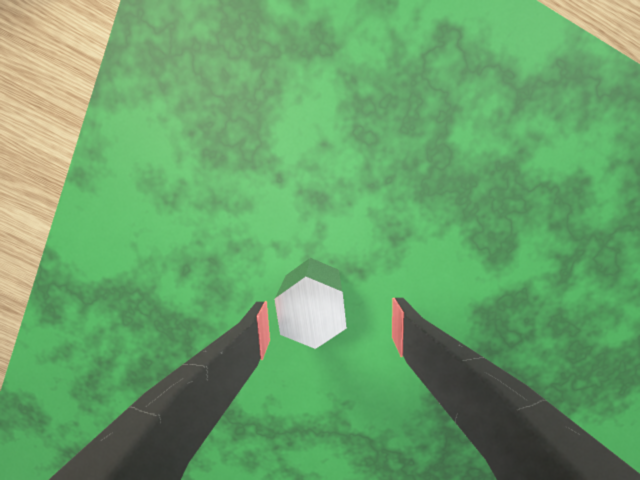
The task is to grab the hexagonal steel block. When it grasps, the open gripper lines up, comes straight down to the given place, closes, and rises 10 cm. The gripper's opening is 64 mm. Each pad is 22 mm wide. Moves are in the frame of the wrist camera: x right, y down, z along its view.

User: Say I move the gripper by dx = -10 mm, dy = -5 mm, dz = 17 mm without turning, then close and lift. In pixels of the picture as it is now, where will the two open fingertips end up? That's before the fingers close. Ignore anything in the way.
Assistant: [257, 303] and [366, 300]

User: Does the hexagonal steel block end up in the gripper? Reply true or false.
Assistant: true
